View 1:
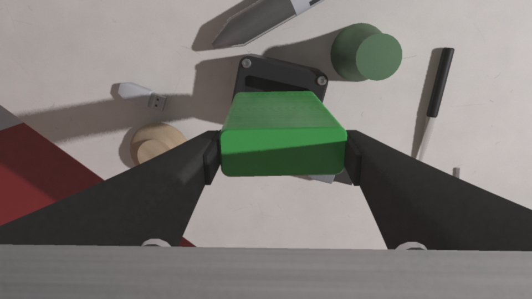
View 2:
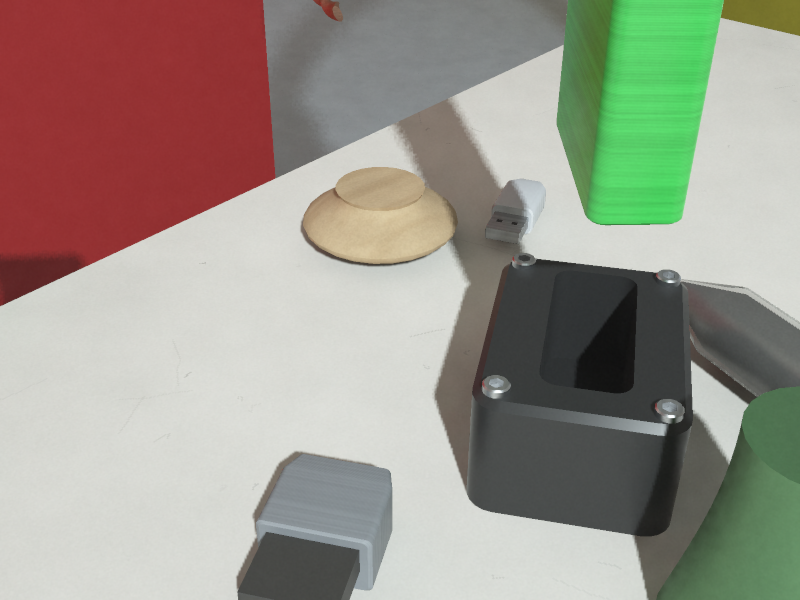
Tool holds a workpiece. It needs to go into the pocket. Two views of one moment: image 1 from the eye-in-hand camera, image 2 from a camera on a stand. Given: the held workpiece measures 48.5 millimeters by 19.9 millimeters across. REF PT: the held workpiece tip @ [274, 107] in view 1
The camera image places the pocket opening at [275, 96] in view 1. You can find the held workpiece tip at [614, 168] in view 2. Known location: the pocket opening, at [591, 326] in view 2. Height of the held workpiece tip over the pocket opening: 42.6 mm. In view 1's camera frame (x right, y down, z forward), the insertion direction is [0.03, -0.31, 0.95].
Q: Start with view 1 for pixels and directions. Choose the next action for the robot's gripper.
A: Tilt the workpiece's back end 2.7° to the left, pivoting on its tip. Twist it 13.3° clockwise, as seen from its back end. Then guide it straight in.
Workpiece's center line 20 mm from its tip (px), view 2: [625, 83]
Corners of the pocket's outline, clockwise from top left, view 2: [556, 268], [637, 278], [633, 396], [537, 382]
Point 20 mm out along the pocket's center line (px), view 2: [601, 256]
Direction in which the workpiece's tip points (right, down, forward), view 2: [0.00, 0.80, 0.59]
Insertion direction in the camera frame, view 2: [-0.01, 0.83, 0.55]
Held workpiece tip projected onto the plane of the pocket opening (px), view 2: [592, 325]
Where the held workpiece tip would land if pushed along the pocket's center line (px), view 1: [275, 95]
